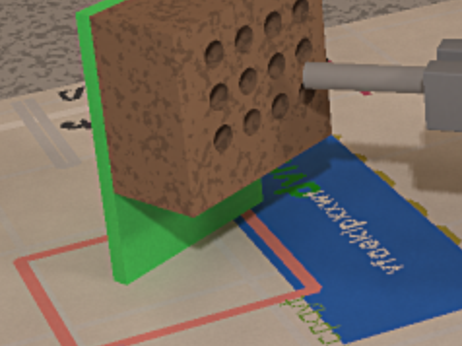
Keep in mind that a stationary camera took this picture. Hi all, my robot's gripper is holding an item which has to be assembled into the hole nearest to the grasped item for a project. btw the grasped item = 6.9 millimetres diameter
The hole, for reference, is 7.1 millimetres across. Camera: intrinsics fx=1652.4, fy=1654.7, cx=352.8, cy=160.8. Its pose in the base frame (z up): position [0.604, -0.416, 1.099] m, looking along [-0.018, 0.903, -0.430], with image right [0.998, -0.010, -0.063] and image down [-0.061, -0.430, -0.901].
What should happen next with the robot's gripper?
Tilt the item's tail end 10° down in the image and 19° towards the camera, pivoting on its tip. Shift the item 0.6 mm towards the camera. Then slide it straight in.

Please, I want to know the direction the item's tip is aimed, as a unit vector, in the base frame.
[-0.96, 0.28, -0.01]

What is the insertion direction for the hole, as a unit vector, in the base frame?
[-0.79, 0.61, 0.00]

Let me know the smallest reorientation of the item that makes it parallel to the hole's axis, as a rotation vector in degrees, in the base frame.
[0, 0, -21]
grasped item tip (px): (306, 75)
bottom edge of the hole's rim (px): (273, 79)
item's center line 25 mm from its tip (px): (402, 79)
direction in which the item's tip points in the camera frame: [-0.96, -0.06, 0.27]
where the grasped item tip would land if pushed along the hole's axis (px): (277, 68)
